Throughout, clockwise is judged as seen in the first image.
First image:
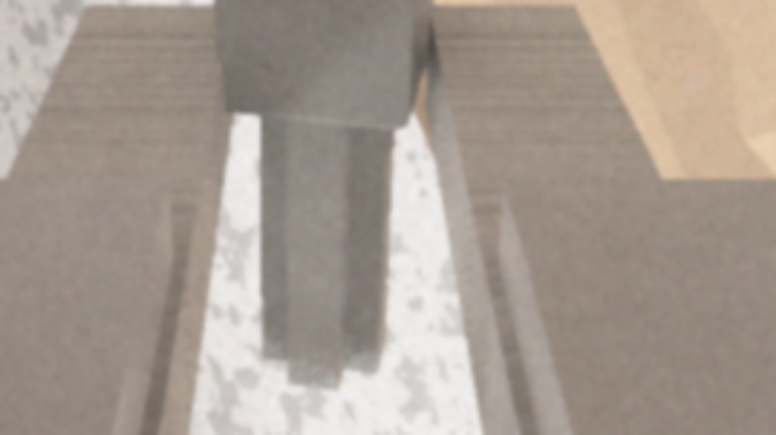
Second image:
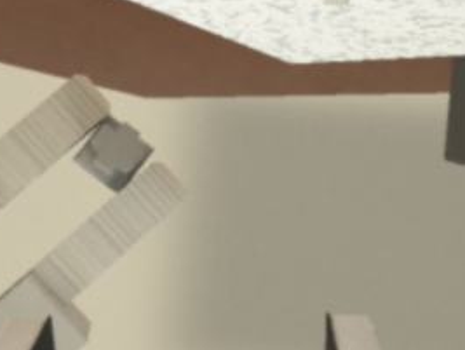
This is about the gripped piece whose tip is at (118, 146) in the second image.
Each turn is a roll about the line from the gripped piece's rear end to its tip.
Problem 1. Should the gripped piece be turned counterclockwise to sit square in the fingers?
yes
